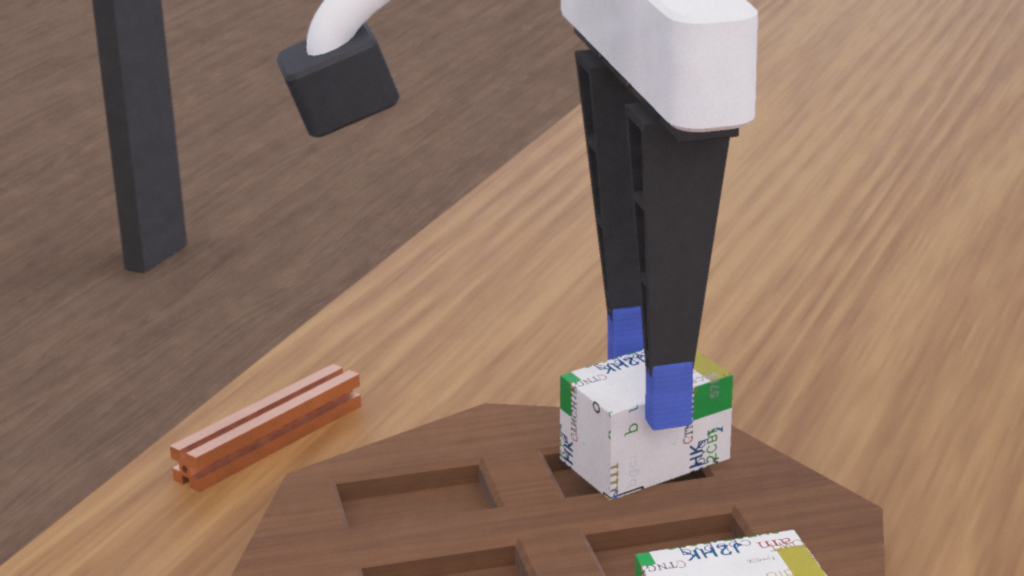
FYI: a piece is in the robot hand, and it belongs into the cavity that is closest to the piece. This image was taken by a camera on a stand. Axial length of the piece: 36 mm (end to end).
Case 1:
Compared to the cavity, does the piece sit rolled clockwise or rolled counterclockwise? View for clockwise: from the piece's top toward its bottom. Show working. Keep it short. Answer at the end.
Across its bottom, its midline runs from (584, 479) to (702, 439)
Matched to the cavity, that would run from (575, 469) to (712, 449)
So it's rolled about 18° counterclockwise
Final answer: Counterclockwise

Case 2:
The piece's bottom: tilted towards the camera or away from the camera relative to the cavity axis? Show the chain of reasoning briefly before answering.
Bottom at (644, 459)
10 mm back along its center line: (645, 436)
If it were straight, that would be at (644, 435)
The difference has a component of 0.5 px towards the camera
At about 1.3 px/mm, that's 0.5 / 1.3 = 0.4 mm
Its top leans asin(0.4 / 10) = 2° that way, so its bottom points away from the camera
Final answer: Away

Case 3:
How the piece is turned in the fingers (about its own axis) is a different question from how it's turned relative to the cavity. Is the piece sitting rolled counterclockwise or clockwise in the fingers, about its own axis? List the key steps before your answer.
Across its bottom, its midline runs from (584, 479) to (702, 439)
Square in the fingers, that would run from (575, 469) to (712, 449)
So it's rolled about 18° counterclockwise
Final answer: Counterclockwise

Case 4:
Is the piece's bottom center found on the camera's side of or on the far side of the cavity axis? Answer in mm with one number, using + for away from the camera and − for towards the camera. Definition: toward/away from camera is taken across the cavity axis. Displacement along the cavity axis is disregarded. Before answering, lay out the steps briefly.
Bottom at (644, 459), cavity at (624, 462)
Gap along the axis ≈ 1.1 mm
Pushed straight in, it lands at (644, 461)
Its miss has a component of 0.7 px away from the camera
Scale that way ≈ 1.33 px/mm
Offset = 0.7 / 1.33 = 0.5 mm
Final answer: 0.5

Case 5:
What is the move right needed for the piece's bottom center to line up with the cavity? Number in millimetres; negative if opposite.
-7.6

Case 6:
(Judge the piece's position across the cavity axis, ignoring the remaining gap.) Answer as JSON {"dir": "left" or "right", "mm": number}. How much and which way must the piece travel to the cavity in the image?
{"dir": "left", "mm": 7.6}
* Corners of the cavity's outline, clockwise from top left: (542, 450), (679, 431), (708, 474), (566, 494)
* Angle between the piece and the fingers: 2°
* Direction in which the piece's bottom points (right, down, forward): [0.01, 0.90, 0.45]
